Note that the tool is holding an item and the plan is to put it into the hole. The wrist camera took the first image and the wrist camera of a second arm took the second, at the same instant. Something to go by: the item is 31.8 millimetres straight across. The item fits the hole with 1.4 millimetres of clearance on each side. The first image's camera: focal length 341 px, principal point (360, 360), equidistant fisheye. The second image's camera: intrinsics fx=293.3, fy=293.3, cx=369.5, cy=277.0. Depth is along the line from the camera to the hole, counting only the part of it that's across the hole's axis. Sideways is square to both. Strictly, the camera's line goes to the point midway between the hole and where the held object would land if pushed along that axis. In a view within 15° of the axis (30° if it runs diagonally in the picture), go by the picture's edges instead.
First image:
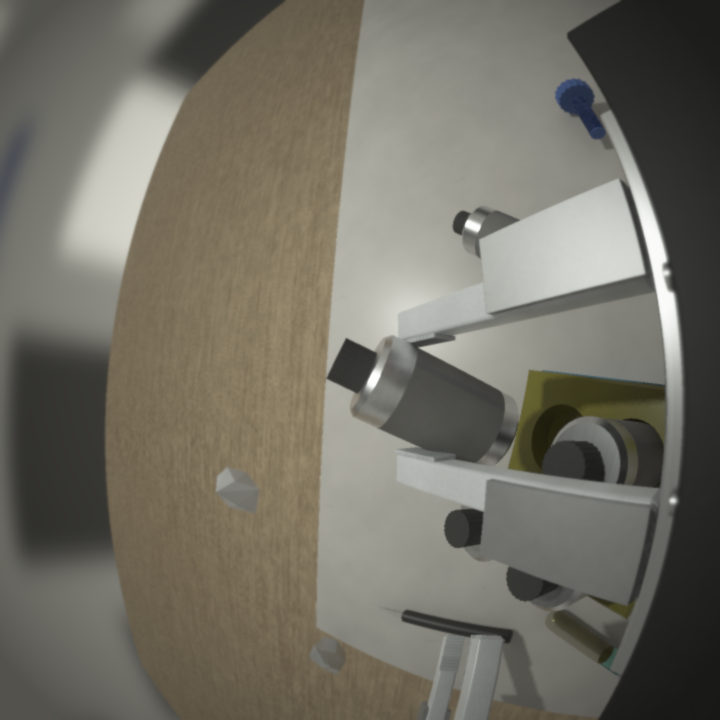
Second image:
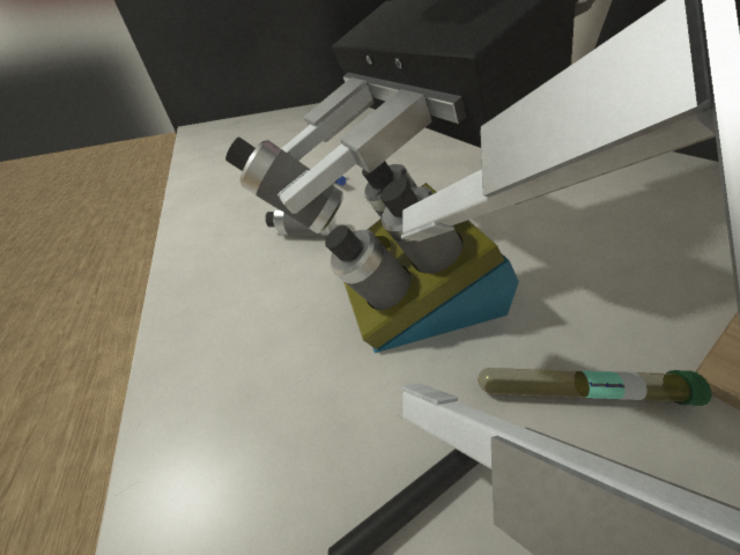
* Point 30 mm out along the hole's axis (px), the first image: (519, 439)
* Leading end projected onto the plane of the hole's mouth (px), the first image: (558, 437)
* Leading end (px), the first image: (495, 434)
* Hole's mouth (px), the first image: (558, 440)
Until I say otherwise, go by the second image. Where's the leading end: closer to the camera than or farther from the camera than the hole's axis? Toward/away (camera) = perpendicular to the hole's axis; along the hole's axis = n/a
Farther
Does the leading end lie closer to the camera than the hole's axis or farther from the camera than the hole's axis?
Farther
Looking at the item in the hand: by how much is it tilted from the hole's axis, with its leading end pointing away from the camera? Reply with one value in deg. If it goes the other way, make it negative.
-18.5
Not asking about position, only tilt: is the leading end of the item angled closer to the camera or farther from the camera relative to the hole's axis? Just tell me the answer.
Closer
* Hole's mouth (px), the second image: (370, 254)
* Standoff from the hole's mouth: 45 mm
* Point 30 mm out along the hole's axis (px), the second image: (346, 228)
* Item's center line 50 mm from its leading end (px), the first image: (381, 380)
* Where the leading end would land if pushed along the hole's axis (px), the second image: (369, 253)
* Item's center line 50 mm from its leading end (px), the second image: (261, 167)
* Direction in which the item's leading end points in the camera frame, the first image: [0.90, 0.44, 0.08]
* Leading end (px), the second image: (331, 214)
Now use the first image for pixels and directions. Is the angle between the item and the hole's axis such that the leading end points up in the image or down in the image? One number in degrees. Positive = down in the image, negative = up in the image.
18.2
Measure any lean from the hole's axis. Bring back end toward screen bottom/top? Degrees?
Toward screen bottom, 18.2°
